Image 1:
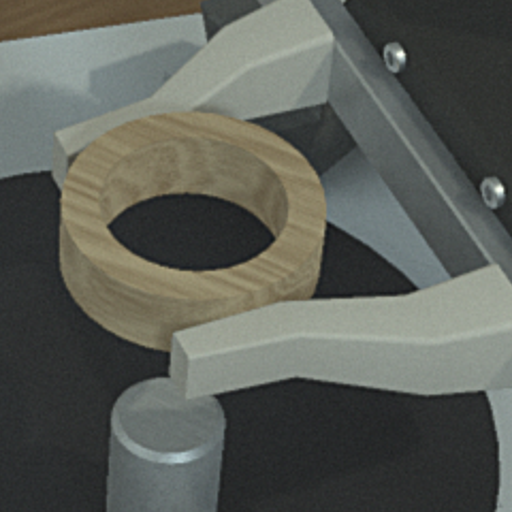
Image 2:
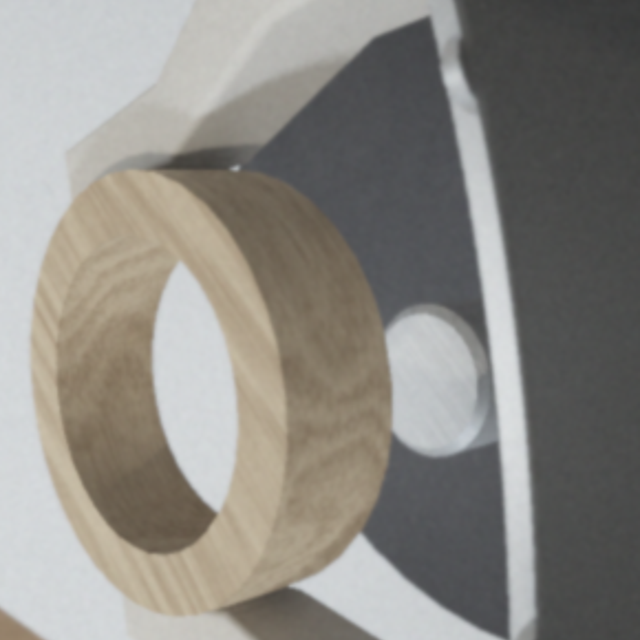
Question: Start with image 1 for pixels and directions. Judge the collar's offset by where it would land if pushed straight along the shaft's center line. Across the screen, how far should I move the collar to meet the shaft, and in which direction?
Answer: 1.3 mm to the left
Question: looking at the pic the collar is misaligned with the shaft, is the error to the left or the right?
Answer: to the right
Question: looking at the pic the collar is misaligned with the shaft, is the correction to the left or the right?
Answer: to the left
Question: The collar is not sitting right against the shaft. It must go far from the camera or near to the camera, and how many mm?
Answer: Near to the camera, by 5.1 mm.
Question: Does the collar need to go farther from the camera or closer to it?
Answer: Closer to the camera, by 5.1 mm.
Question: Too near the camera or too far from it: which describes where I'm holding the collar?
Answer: Too far from it.
